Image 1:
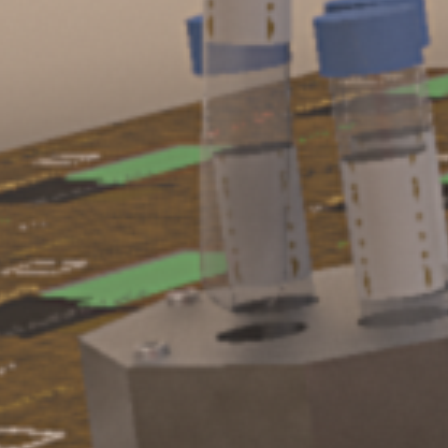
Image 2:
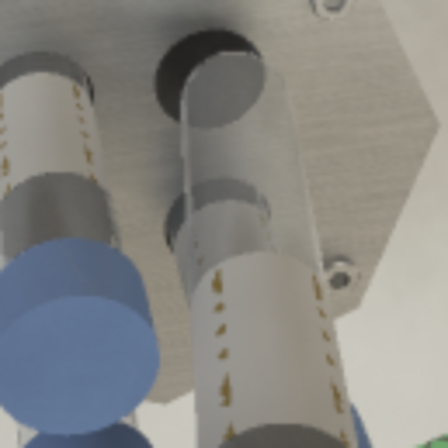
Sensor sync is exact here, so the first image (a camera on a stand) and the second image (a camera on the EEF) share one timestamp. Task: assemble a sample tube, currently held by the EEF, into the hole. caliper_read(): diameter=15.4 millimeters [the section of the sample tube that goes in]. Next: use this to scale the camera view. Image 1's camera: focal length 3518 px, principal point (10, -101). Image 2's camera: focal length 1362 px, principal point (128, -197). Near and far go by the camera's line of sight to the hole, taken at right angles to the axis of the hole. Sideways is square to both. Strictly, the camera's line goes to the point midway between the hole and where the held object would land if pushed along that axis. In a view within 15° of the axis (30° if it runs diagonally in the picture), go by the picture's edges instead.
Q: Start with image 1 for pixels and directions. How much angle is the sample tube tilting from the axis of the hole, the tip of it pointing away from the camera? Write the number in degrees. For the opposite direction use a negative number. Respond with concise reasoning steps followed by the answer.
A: If it were straight, the sample tube would be seen about 80° from end-on
It's seen about 79° from end-on
Its rear end leans 80 - 79 = 1° toward the camera, so its tip points away from the camera
Final answer: 1
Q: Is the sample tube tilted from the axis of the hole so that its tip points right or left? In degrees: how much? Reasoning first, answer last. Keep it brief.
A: Tip at (242, 312)
50 mm back along its center line: (247, 32)
If it were straight, that would be at (205, 34)
The difference has a component of 41.7 px right
At about 5.66 px/mm, that's 41.7 / 5.66 = 7.4 mm
Its rear end leans asin(7.4 / 50) = 9° that way, so its tip points left
Final answer: Left, 9°
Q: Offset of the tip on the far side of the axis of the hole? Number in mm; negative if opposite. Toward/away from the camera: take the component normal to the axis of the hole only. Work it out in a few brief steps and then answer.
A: Image 1: tip at (242, 312), hole at (261, 332)
Image 2: tip at (232, 78), hole at (210, 79)
Let g be the gap along the axis, d the offset away from image 1's camera, and s the offset to the right in image 1
s ≈ -2.8 mm
In image 1 it looks 3.8 mm out along the axis: 0.98 g + 0.19 d = 3.8
In image 2 it looks 1.0 mm out along the axis: 0.53 g + 0.84 d - 0.13 s = 1.0
Solving: g = 4.3 mm, d = -1.9 mm
Final answer: -1.9
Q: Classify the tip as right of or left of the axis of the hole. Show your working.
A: Tip at (242, 312), hole at (261, 332)
Gap along the axis ≈ 4.3 mm
Pushed straight in, it lands at (246, 336)
Its miss has a component of 15.9 px left
Scale that way ≈ 5.62 px/mm
Offset = 15.9 / 5.62 = 2.8 mm
Final answer: Left
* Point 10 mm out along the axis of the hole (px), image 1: (254, 276)
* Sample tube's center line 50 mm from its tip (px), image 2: (261, 317)
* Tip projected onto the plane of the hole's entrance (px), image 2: (226, 63)
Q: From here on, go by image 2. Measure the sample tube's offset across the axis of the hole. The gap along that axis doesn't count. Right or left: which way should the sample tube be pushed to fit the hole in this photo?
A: It should be pushed to the left.
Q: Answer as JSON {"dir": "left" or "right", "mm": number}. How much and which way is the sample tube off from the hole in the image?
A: {"dir": "right", "mm": 3.1}
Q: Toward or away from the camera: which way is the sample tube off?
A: Toward the camera
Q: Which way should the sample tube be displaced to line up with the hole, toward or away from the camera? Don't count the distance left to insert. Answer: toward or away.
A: away
